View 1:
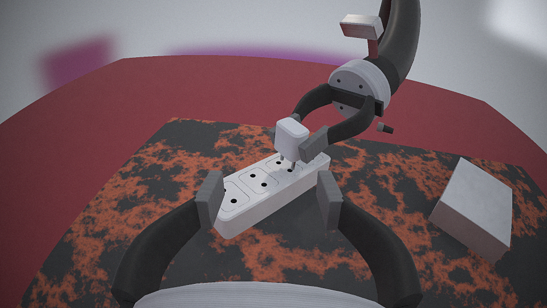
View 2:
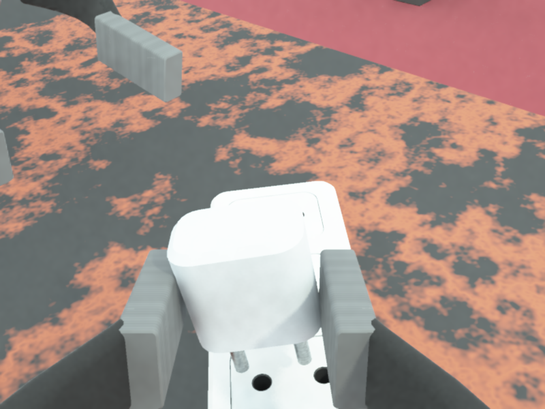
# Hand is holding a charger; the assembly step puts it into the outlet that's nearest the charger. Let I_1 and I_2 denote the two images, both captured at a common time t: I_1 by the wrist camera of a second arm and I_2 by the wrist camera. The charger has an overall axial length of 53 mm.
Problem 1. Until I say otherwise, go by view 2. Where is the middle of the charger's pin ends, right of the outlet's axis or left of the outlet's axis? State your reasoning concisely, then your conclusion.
Tip at (273, 364), outlet at (292, 378)
Gap along the axis ≈ 6.7 mm
Pushed straight in, it lands at (275, 377)
Its miss has a component of 17.0 px left
Scale that way ≈ 3.27 px/mm
Offset = 17.0 / 3.27 = 5.2 mm
=> Left
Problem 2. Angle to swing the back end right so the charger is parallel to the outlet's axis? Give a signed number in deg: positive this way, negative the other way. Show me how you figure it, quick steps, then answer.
Tip at (273, 364)
50 mm back along its center line: (236, 234)
If it were straight, that would be at (255, 239)
The difference has a component of 18.8 px left
At about 4.0 px/mm, that's 18.8 / 4.0 = 4.7 mm
Its back end leans asin(4.7 / 50) = 5° that way, so its tip points right
=> 5
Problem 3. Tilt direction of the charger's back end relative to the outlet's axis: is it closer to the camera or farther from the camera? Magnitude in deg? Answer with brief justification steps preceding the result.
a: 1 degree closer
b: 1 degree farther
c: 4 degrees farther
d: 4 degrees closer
If it were straight, the charger would be seen about 37° from end-on
It's seen about 41° from end-on
Its back end leans 41 - 37 = 4° farther from the camera, so its tip points closer to the camera
=> c
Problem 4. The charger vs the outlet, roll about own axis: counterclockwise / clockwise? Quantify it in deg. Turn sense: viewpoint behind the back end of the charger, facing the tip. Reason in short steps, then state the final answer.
Across its tip, its midline runs from (235, 369) to (311, 359)
Matched to the outlet, that would run from (235, 371) to (311, 357)
So it's rolled about 4° clockwise
=> 4 degrees clockwise
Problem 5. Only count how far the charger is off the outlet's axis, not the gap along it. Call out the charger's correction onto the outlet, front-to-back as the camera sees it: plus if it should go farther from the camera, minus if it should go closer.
-1.1 mm
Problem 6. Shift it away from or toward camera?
Toward
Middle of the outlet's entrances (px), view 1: (284, 166)
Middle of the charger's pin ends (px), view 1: (287, 164)
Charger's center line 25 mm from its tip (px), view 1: (289, 147)
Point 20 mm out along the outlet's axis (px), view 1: (285, 152)
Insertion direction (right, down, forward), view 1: [-0.06, 0.83, 0.56]
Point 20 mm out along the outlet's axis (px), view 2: (287, 336)
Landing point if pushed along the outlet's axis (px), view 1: (286, 169)
